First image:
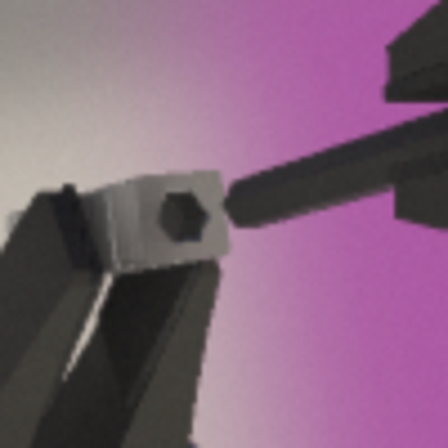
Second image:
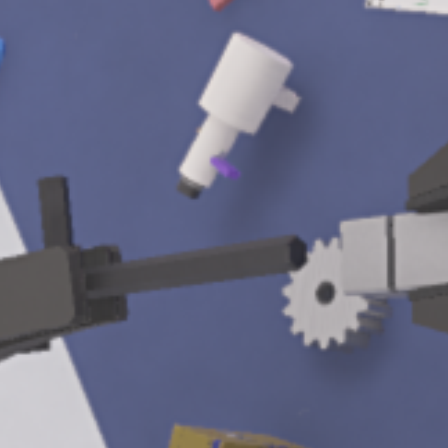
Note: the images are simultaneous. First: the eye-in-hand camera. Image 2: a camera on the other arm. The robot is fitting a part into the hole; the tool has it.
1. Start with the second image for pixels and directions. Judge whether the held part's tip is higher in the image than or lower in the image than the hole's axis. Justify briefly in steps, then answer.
Tip at (298, 252), hole at (361, 260)
Gap along the axis ≈ 9.4 mm
Pushed straight in, it lands at (361, 246)
Its miss has a component of 14.1 px toward the top of the picture
Scale that way ≈ 8.97 px/mm
Offset = 14.1 / 8.97 = 1.6 mm
=> higher
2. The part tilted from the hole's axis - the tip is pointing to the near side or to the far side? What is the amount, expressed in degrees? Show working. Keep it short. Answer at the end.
Tip at (298, 252)
30 mm back along its center line: (132, 276)
If it were straight, that would be at (127, 270)
The difference has a component of 4.3 px to the far side
At about 5.44 px/mm, that's 4.3 / 5.44 = 0.8 mm
Its back end leans asin(0.8 / 30) = 2° that way, so its tip points to the near side
=> 2° to the near side
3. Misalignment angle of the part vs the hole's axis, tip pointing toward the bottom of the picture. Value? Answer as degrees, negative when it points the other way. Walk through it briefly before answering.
Tip at (298, 252)
30 mm back along its center line: (132, 276)
If it were straight, that would be at (127, 270)
The difference has a component of 6.4 px toward the bottom of the picture
At about 7.46 px/mm, that's 6.4 / 7.46 = 0.9 mm
Its back end leans asin(0.9 / 30) = 2° that way, so its tip points toward the top of the picture
=> -2
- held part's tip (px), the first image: (244, 204)
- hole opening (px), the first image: (183, 216)
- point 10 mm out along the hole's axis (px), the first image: (229, 205)
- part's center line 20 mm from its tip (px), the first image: (347, 172)
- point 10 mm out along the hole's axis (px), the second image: (295, 266)
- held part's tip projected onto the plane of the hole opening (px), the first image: (200, 214)
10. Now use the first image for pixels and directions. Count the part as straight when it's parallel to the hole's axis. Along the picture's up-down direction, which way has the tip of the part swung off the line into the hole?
Downward
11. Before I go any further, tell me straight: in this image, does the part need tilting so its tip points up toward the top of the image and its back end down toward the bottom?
Yes
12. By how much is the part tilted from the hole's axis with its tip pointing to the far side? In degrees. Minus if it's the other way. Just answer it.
1
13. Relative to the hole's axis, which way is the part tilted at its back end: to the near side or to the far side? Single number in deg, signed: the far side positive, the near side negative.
-1
